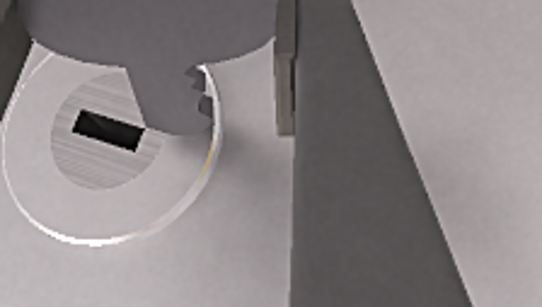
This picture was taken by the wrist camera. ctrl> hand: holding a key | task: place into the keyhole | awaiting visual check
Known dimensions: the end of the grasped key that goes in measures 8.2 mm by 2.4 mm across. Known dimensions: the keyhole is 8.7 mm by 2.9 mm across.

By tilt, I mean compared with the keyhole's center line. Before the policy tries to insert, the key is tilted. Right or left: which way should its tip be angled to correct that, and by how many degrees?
Right, 14 degrees
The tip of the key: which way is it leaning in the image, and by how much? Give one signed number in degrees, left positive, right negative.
14°
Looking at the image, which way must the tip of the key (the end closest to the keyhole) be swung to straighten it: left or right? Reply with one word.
right
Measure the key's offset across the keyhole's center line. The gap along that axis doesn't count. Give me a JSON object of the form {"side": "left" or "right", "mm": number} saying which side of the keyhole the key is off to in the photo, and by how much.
{"side": "right", "mm": 9.5}
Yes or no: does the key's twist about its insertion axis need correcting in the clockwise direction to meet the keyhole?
Yes
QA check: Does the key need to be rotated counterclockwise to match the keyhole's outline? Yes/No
No
